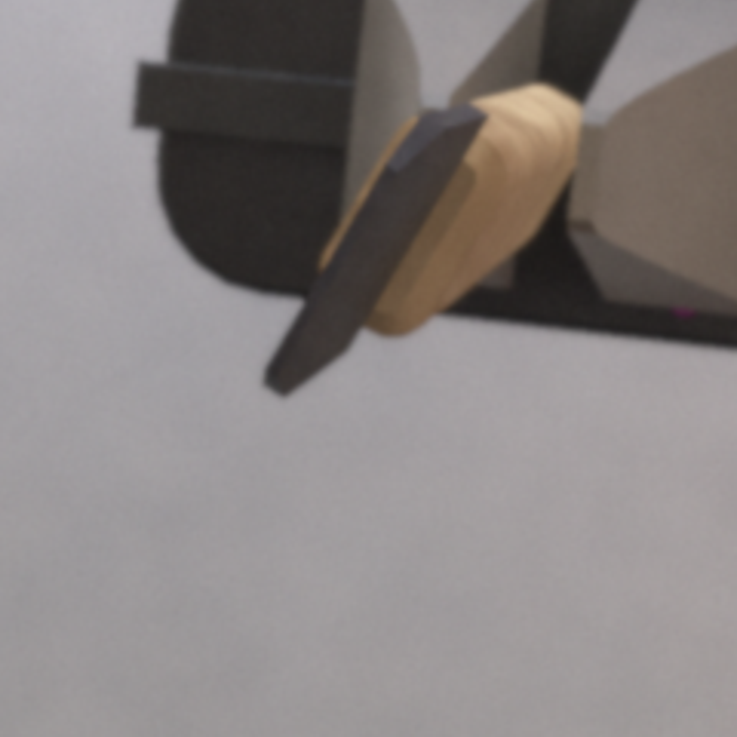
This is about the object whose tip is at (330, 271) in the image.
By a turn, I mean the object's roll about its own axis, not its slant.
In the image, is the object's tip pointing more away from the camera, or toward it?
Toward
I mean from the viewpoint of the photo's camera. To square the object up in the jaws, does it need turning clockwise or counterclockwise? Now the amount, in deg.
Counterclockwise, 24.6°
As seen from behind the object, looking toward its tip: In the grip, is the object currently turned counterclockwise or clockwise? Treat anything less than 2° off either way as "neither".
Counterclockwise
